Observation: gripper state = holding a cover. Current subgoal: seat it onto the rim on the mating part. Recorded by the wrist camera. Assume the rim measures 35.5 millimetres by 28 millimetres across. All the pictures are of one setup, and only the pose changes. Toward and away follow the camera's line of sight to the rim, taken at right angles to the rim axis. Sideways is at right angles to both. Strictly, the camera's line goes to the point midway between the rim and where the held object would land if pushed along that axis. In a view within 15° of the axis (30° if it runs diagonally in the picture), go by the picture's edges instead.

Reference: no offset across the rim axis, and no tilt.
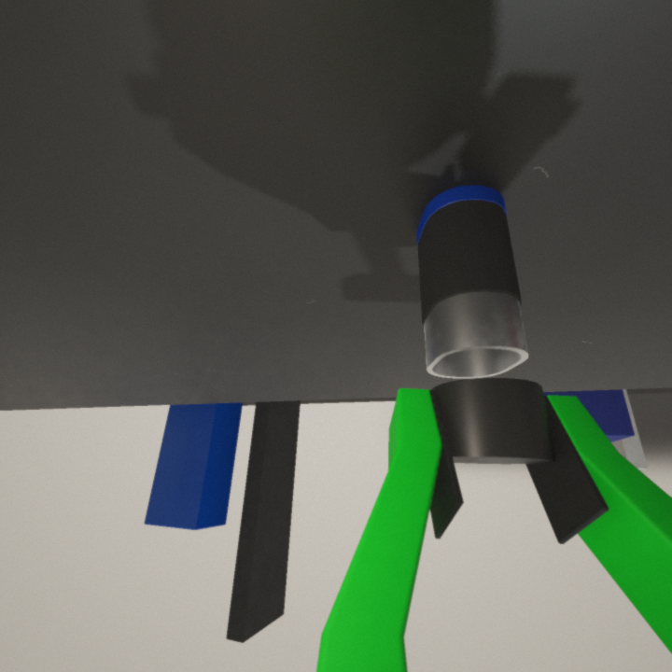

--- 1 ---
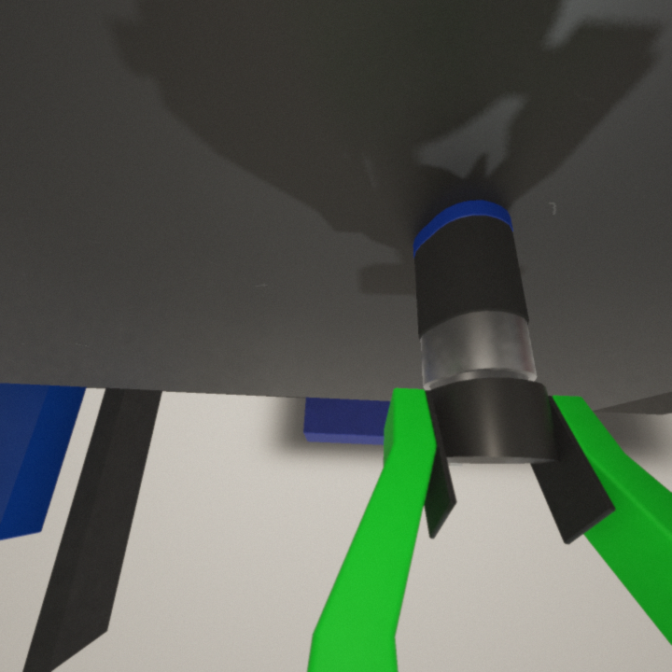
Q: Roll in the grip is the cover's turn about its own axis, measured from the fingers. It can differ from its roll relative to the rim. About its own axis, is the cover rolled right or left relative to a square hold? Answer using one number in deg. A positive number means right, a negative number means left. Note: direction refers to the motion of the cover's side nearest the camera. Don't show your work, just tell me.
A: 20

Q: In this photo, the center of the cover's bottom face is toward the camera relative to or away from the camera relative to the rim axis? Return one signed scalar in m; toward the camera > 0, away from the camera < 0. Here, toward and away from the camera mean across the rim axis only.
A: 0.0000

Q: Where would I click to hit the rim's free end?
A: (476, 383)

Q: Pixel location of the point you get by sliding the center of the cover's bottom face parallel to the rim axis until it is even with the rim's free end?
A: (475, 383)

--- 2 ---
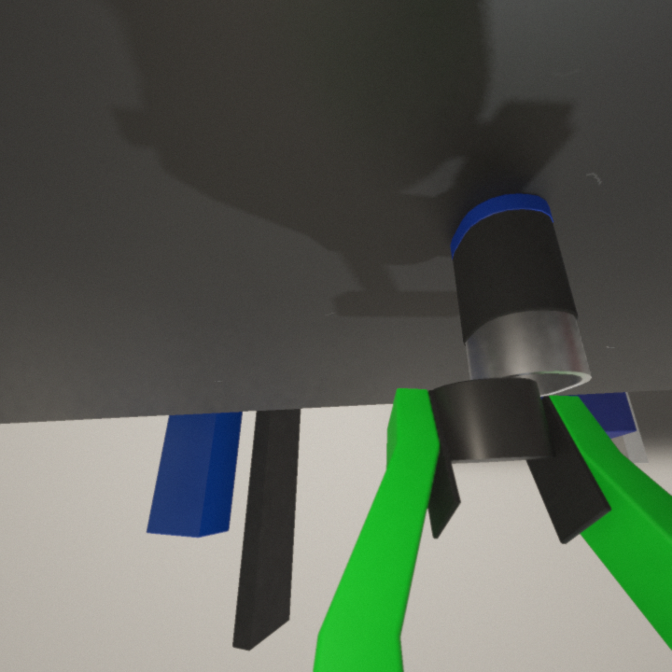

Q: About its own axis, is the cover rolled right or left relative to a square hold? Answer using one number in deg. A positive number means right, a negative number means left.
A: -4

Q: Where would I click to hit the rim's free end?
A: (526, 387)

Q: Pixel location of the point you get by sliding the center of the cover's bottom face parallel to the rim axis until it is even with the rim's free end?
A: (474, 390)

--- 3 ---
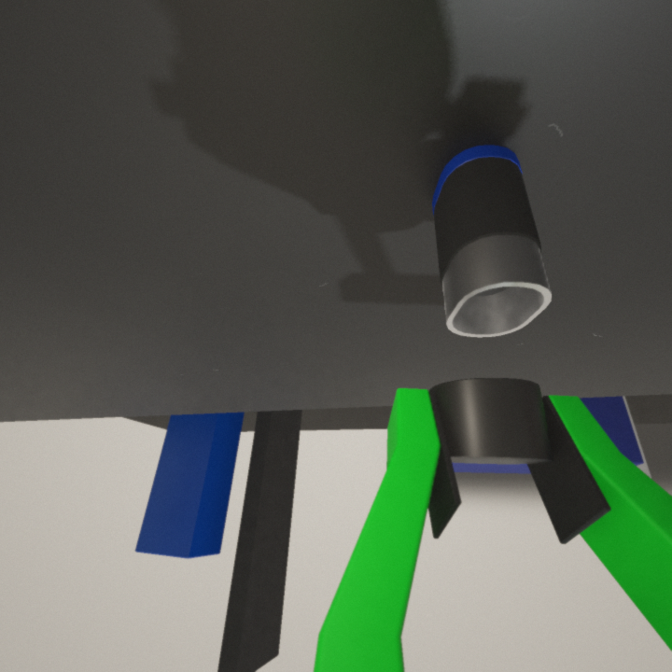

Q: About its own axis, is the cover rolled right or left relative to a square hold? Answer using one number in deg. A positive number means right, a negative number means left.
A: -7

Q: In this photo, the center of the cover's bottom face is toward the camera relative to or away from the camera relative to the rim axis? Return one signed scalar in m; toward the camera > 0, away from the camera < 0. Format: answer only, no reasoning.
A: -0.0056

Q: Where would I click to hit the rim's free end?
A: (495, 313)

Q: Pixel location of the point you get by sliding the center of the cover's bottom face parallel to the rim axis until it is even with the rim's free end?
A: (468, 325)

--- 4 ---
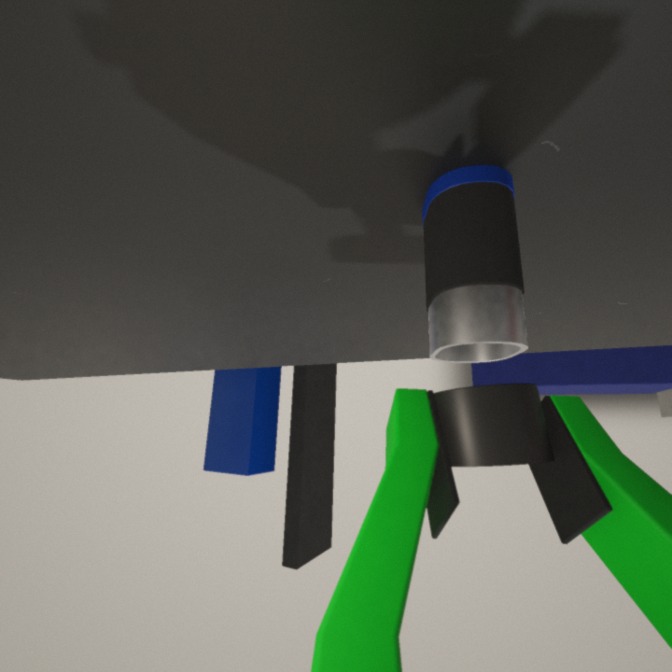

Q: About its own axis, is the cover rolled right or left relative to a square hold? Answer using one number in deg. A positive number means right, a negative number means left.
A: -7

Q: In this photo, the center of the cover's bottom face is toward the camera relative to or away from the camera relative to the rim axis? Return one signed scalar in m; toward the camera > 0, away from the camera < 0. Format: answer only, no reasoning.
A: 0.0031

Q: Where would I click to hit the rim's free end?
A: (475, 353)

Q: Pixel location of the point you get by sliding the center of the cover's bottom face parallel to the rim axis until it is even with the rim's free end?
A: (471, 352)

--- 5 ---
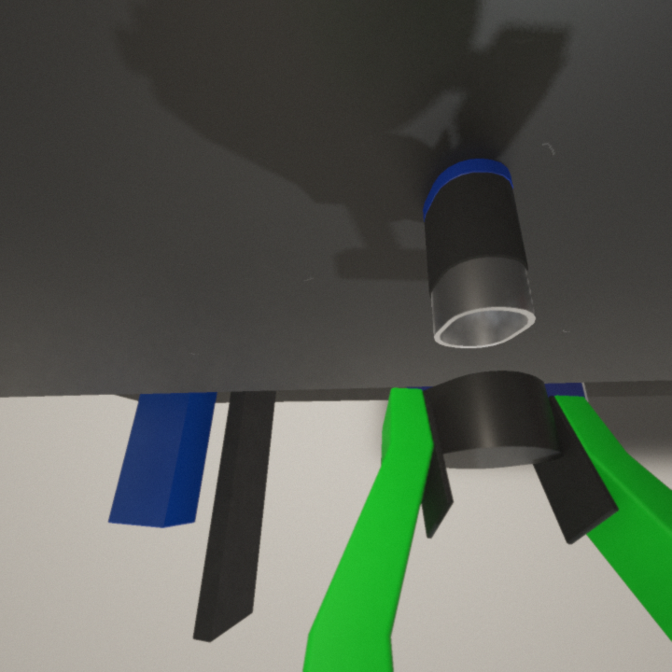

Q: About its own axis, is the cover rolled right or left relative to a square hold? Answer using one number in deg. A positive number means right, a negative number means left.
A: 30

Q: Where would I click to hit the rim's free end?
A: (481, 330)

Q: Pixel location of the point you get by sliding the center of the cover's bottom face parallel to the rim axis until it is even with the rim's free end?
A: (468, 331)

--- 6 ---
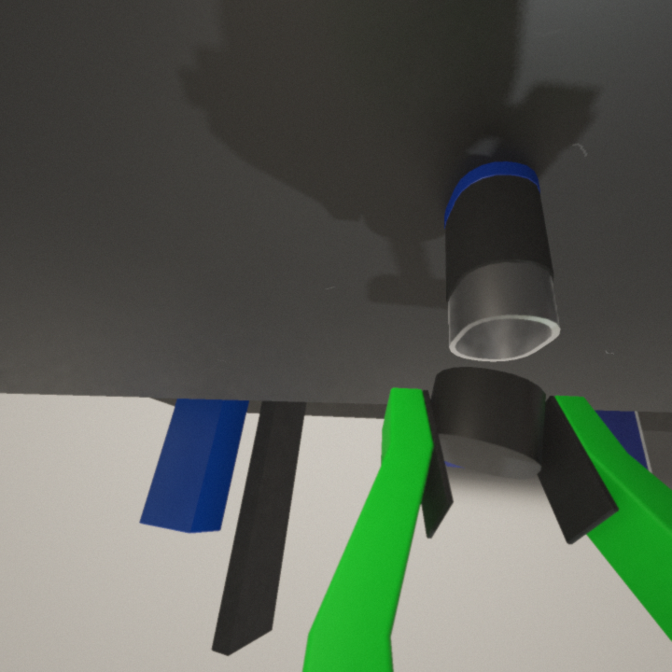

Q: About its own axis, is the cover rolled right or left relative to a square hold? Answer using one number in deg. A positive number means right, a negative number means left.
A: -19

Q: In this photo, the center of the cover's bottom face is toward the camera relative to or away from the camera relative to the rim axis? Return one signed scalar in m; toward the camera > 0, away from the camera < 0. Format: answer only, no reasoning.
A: -0.0066

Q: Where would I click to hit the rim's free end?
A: (499, 341)

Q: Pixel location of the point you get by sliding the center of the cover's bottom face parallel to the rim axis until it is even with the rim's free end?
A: (483, 350)

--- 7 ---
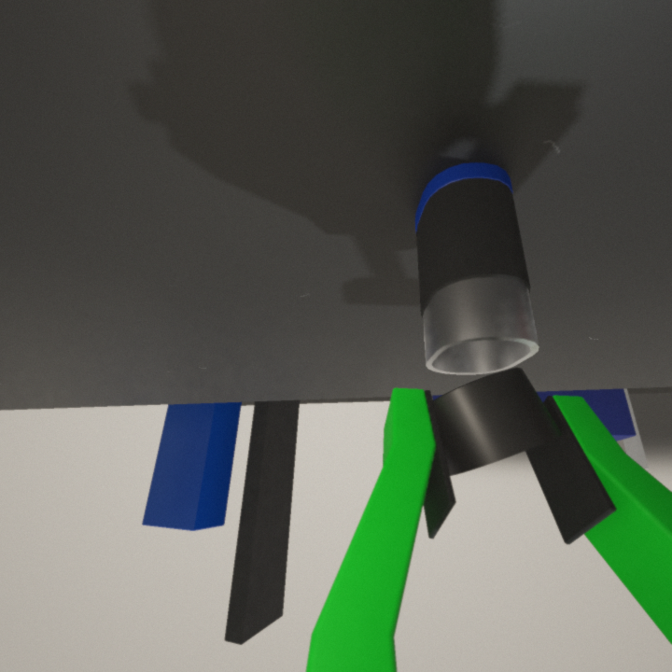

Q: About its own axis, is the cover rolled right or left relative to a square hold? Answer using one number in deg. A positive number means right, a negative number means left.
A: -1

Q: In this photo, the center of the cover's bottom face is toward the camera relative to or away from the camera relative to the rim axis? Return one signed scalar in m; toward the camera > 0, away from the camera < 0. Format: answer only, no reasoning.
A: -0.0101

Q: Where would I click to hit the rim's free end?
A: (477, 358)

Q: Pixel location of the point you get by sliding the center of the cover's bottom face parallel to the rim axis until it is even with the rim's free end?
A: (462, 369)
